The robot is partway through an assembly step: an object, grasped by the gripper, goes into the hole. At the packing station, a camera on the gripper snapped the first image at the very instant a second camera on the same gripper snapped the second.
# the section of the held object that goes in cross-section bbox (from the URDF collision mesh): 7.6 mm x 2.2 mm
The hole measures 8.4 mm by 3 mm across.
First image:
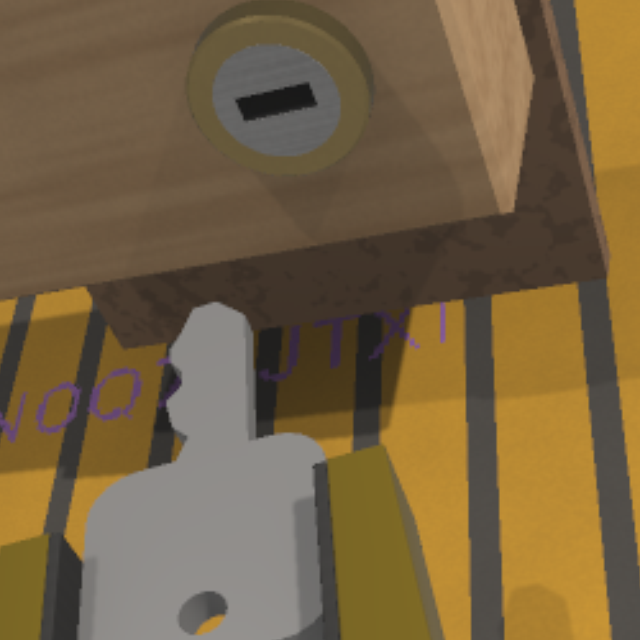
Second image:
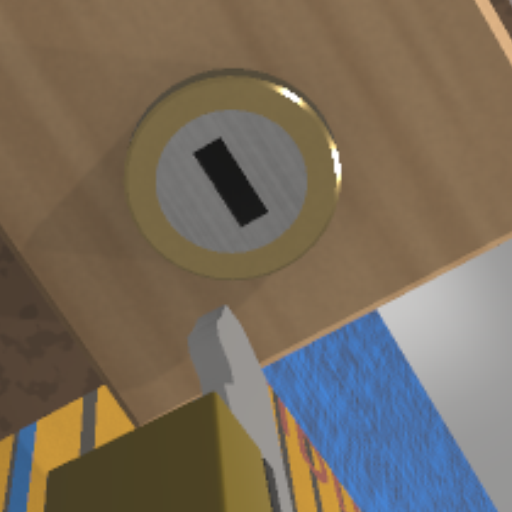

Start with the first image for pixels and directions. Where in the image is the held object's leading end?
(209, 313)
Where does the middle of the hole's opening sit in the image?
(276, 102)
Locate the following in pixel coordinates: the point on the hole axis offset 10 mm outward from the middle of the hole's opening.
(256, 164)
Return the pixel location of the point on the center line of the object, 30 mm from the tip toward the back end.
(210, 564)
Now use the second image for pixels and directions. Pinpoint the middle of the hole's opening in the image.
(230, 182)
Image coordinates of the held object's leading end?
(220, 322)
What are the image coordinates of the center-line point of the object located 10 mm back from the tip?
(235, 416)
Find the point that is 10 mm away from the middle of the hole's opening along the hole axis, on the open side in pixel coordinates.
(229, 220)
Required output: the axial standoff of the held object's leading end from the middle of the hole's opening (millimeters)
31 mm
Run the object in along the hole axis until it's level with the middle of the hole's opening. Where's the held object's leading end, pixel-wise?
(227, 181)
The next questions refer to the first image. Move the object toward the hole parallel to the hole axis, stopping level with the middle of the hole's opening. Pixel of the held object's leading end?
(274, 104)
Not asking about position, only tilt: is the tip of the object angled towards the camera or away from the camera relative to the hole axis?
away
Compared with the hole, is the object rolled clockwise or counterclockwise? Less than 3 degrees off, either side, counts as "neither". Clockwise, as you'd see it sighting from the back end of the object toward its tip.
neither
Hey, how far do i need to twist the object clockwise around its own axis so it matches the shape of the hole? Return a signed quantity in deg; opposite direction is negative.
-1
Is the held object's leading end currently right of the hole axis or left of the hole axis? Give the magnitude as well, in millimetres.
0 mm
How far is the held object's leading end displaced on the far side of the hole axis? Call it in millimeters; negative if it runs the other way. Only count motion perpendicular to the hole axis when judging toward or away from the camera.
0
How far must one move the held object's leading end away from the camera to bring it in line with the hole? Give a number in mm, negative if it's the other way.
0
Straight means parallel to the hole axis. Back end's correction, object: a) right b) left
b
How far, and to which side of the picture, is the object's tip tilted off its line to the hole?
11° to the left
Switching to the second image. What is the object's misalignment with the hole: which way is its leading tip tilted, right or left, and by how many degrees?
Left, 7 degrees
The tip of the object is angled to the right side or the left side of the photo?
It is angled to the left side.
